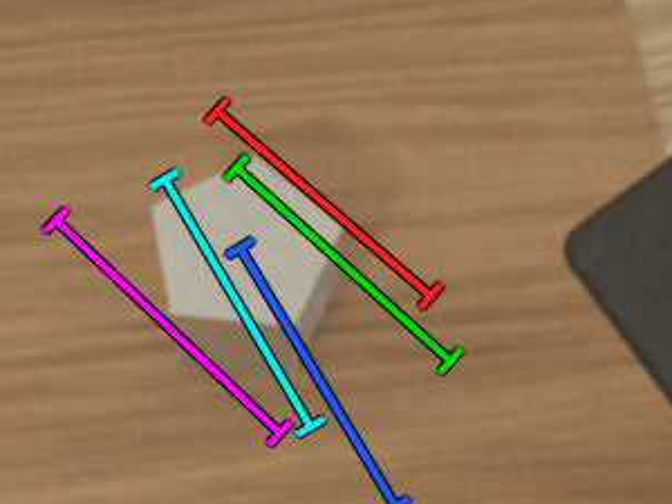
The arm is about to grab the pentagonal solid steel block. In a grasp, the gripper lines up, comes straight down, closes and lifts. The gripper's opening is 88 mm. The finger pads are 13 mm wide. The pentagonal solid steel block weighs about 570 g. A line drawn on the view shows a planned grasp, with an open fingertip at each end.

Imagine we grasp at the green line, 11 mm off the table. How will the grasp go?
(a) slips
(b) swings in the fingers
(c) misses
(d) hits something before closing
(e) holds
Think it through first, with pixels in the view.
Open fingertips: (236, 167) and (450, 361)
Way in: clear.
The fingers overlap it by 29 mm from their tips.
They meet a corner or a slope.
That's too steep for friction to hold.
Answer: a
